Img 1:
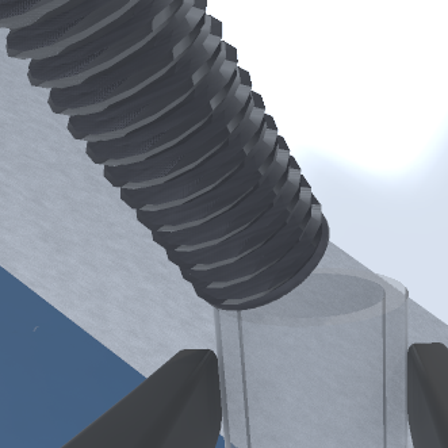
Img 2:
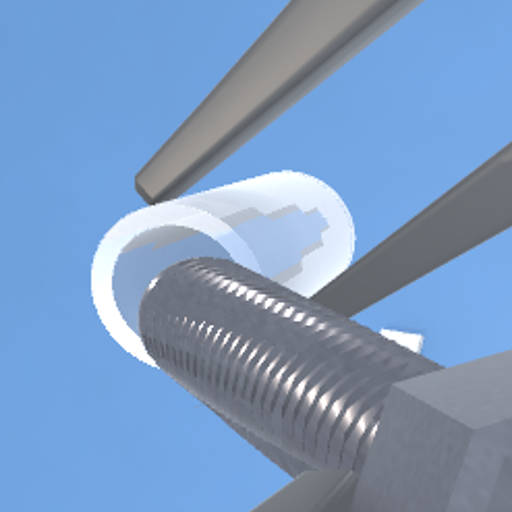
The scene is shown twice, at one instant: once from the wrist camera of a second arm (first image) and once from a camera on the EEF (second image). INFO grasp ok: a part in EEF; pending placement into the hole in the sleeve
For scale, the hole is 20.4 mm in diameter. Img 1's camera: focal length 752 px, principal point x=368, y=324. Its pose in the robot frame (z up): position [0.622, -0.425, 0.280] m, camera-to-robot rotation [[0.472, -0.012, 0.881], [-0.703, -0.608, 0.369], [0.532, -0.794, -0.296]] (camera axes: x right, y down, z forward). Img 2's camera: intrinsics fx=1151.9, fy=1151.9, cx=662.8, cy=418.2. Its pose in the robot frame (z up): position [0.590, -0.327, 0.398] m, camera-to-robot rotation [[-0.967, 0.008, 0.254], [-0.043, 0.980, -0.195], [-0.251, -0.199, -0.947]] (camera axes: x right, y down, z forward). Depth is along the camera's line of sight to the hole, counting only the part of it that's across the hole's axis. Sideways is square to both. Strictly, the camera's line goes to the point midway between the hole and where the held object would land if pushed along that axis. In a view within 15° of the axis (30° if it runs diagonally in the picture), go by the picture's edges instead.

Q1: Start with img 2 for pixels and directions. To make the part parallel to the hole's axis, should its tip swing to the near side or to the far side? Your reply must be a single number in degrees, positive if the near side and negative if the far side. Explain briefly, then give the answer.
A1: Tip at x=203, y=318
50 mm back along its center line: x=327, y=398
If it were straight, that would be at x=55, y=405
The difference has a component of 199.0 px to the near side
At about 8.28 px/mm, that's 199.0 / 8.28 = 24.0 mm
Its tail end leans asin(24.0 / 50) = 29° that way, so its tip points to the far side
=> +29
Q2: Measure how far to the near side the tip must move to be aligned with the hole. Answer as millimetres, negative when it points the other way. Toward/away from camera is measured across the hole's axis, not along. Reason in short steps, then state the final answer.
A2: Img 2: tip at x=203, y=318, hole at x=178, y=290
Img 1: tip at x=264, y=257, hole at x=311, y=293
Let g be the gap along the axis, d the offset away from img 2's camera, and s the offset downward in img 2
s ≈ 5.4 mm
In img 2 it looks -0.9 mm out along the axis: 0.37 g + 0.93 d - 0.03 s = -0.9
In img 1 it looks 5.0 mm out along the axis: 0.96 g + 0.29 d + 0.06 s = 5.0
Solving: g = 5.8 mm, d = -3.1 mm
=> -3.1
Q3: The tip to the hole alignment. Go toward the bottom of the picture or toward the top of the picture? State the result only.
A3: Up
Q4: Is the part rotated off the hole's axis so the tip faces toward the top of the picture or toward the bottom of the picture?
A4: Up
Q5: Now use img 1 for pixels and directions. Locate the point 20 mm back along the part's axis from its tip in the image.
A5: x=184, y=136
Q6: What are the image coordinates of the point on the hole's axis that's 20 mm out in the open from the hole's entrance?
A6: x=305, y=145
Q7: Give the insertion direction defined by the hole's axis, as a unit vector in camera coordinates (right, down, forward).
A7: [0.01, 0.94, 0.34]
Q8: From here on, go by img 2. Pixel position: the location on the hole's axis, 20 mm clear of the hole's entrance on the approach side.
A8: x=128, y=314
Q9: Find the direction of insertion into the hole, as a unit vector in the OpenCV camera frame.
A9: [-0.05, -0.28, 0.96]
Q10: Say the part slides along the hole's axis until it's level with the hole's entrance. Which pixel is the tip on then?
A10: x=215, y=311
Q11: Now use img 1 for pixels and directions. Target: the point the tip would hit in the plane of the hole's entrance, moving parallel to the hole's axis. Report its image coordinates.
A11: x=267, y=299
